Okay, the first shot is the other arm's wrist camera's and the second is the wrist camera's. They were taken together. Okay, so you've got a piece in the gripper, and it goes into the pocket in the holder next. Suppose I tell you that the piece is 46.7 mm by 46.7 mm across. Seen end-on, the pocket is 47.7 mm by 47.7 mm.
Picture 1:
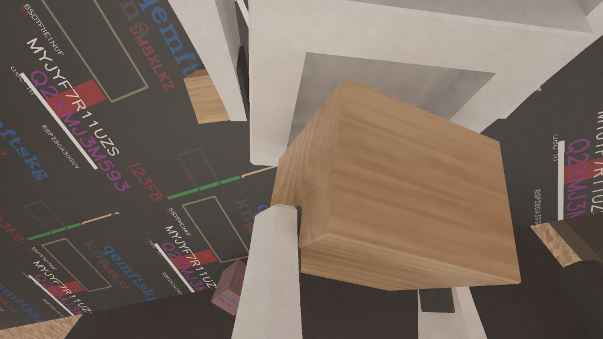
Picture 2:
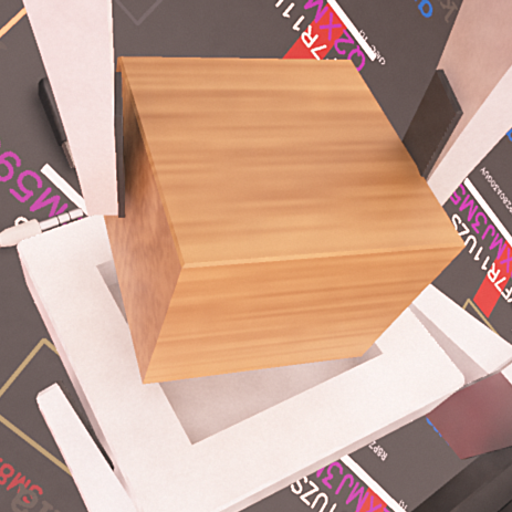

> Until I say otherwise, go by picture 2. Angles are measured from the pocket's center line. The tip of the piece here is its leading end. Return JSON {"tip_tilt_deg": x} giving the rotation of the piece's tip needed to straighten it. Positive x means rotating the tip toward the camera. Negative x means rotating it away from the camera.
{"tip_tilt_deg": -5.4}
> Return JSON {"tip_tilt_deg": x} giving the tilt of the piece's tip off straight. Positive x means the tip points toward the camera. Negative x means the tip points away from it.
{"tip_tilt_deg": 5.4}
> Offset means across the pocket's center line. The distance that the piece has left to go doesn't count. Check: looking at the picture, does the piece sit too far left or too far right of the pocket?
Too far left
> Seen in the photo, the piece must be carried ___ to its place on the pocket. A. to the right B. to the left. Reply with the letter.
A
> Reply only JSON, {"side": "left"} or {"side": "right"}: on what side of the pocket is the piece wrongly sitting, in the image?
{"side": "left"}
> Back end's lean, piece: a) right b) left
a
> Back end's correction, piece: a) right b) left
b
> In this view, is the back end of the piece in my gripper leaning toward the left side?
No
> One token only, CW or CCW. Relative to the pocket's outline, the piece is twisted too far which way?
CW
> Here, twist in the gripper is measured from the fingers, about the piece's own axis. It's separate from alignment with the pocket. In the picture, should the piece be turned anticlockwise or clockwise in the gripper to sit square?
clockwise
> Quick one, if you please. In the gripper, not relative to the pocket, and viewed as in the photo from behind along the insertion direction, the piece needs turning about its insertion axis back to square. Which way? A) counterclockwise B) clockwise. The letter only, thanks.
B
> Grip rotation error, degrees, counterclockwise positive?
+10.6°
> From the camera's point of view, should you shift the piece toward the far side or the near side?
The near side
